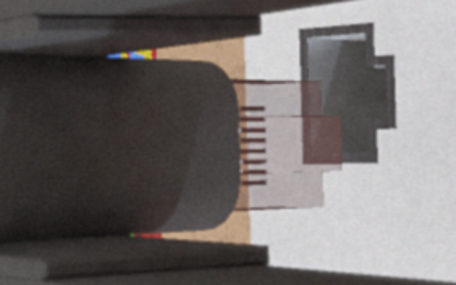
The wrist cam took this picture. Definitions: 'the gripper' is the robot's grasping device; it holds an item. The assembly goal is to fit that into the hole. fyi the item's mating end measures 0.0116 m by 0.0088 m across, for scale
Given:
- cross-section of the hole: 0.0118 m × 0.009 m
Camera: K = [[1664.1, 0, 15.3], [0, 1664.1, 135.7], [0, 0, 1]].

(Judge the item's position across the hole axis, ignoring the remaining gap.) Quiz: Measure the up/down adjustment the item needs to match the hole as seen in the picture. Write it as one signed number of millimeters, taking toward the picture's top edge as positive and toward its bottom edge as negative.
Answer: +4.8 mm

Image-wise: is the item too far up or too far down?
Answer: Too far down

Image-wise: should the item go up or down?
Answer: Up

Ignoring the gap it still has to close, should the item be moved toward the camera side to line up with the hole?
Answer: No

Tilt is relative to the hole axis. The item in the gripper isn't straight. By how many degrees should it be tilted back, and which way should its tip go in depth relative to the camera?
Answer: 5°, tip away from the camera

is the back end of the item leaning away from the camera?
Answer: yes
